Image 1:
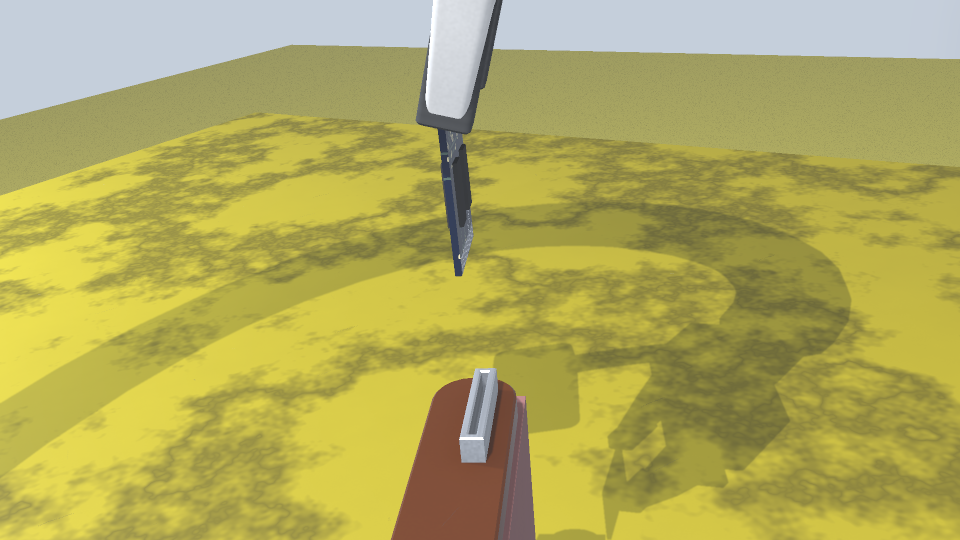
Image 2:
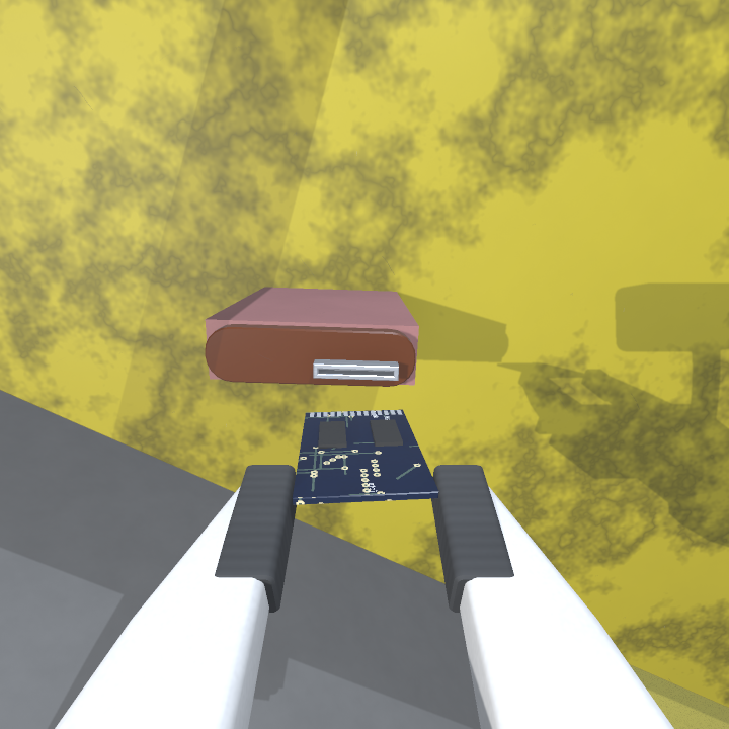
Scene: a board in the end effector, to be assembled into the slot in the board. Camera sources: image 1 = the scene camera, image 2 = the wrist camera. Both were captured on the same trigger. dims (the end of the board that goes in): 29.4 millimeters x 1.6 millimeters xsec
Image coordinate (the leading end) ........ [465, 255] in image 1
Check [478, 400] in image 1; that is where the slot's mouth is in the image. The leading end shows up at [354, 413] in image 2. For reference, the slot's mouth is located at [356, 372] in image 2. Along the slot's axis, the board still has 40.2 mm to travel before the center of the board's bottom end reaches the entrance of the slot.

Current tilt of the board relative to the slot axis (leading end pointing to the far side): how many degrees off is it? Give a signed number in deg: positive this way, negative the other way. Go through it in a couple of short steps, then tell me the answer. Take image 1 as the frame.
If it were straight, the board would be seen about 68° from end-on
It's seen about 72° from end-on
Its back end leans 72 - 68 = 4° to the far side, so its leading end points to the near side
So: -4
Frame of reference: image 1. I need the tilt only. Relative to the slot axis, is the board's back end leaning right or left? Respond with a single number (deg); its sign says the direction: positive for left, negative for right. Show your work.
Leading end at [465, 255]
20 mm back along its center line: [455, 173]
If it were straight, that would be at [457, 174]
The difference has a component of 1.7 px left
At about 4.36 px/mm, that's 1.7 / 4.36 = 0.4 mm
Its back end leans asin(0.4 / 20) = 1° that way, so its leading end points right
So: 1
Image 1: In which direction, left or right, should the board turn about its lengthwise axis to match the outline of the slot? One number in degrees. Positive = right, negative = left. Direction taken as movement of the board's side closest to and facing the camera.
-2
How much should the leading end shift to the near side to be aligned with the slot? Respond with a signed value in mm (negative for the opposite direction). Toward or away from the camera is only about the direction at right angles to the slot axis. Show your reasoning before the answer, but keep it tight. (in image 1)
Image 1: leading end at [465, 255], slot at [478, 400]
Image 2: leading end at [354, 413], slot at [356, 372]
Let g be the gap along the axis, d the offset away from image 1's camera, and s the offset to the right in image 1
s ≈ -0.1 mm
In image 1 it looks 34.2 mm out along the axis: 0.85 g + 0.52 d = 34.2
In image 2 it looks -0.1 mm across the axis (right is positive): 0.99 d + 0.16 s = -0.1
Solving: g = 40.3 mm, d = -0.1 mm
So: -0.1
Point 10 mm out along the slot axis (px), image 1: [475, 366]
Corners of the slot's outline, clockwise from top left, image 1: [481, 371], [488, 371], [476, 433], [468, 433]
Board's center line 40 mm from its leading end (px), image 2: [364, 483]
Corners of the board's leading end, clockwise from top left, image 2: [305, 412], [402, 409], [402, 414], [305, 417]
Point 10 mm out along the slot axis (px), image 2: [355, 381]
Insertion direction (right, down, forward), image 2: [-0.01, -0.29, 0.96]
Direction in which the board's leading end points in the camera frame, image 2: [-0.07, -0.26, 0.96]
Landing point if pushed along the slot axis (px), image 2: [355, 372]
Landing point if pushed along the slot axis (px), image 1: [478, 400]
